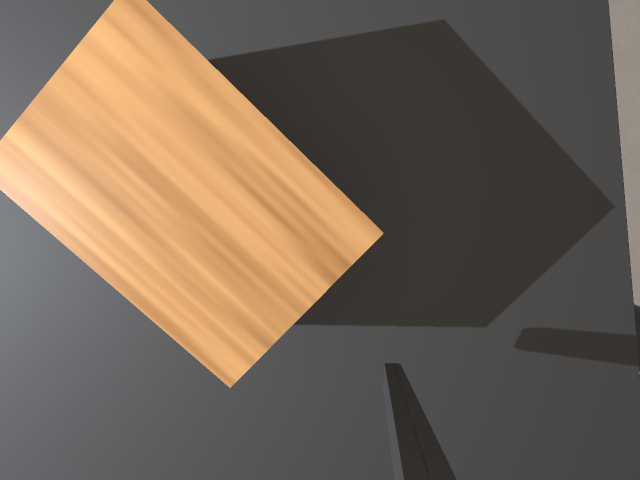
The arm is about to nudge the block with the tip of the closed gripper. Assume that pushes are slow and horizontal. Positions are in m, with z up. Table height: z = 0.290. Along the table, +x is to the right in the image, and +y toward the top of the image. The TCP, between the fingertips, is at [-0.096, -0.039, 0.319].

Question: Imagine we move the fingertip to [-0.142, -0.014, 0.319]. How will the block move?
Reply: It slides, and turns clockwise by about 10° (seen from above).

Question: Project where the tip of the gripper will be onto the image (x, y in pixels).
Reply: [249, 298]

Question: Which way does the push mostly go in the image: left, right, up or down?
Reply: left

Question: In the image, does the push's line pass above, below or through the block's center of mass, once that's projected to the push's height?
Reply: Below it

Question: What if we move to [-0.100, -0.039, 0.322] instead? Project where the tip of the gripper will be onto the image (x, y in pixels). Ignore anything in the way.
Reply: [379, 375]

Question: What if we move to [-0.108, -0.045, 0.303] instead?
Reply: [349, 363]
